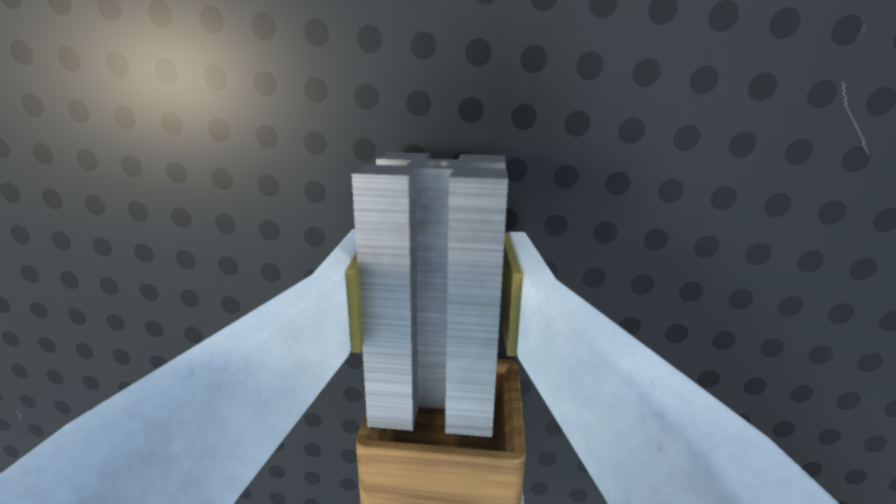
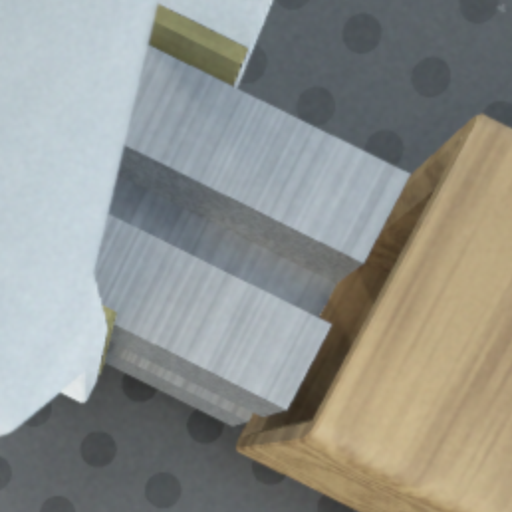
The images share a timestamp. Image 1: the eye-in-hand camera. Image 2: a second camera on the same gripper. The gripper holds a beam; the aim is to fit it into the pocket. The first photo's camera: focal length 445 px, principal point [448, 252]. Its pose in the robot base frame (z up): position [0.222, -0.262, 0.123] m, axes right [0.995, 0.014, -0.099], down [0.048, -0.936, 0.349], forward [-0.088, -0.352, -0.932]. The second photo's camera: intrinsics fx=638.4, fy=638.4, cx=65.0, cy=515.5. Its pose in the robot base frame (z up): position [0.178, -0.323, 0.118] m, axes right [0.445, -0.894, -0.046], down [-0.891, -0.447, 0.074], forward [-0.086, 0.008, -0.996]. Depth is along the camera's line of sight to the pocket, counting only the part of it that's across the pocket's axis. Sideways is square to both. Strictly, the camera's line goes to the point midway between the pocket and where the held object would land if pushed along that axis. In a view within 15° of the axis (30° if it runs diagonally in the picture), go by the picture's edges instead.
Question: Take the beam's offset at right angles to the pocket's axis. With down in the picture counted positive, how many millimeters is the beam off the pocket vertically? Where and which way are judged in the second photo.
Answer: 1.9 mm
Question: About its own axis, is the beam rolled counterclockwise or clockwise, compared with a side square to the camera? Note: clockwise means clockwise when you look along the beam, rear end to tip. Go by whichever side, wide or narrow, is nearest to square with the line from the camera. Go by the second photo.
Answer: Counterclockwise
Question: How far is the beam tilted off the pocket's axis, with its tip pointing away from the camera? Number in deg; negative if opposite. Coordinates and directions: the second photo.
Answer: 0
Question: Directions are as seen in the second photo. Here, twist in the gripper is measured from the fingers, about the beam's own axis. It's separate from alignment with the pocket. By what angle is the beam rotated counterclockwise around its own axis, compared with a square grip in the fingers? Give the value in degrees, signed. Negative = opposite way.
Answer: -5
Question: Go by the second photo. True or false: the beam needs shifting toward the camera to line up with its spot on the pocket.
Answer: False
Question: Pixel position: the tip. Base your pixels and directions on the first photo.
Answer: [436, 391]
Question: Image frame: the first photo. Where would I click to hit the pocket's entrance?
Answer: [447, 397]
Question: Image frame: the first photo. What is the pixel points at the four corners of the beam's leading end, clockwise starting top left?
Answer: [393, 356], [492, 363], [492, 437], [367, 426]
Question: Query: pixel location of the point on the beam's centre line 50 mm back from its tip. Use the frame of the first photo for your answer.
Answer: [437, 212]
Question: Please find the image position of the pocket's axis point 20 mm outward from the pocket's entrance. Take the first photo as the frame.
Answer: [448, 333]
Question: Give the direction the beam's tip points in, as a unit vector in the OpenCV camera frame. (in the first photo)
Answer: [-0.01, 0.94, 0.35]
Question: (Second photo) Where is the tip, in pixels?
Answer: [305, 323]
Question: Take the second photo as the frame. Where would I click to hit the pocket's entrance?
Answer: [329, 318]
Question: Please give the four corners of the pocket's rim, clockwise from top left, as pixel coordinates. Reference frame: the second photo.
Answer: [340, 252], [444, 160], [314, 407], [250, 425]
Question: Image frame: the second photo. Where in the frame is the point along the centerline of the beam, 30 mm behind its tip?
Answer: [114, 228]
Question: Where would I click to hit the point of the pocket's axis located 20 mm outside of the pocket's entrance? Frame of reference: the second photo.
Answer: [204, 256]
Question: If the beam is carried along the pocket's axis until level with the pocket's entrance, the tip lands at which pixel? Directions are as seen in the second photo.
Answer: [324, 332]
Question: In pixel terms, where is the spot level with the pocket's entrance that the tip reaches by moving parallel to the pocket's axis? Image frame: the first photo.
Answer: [436, 400]
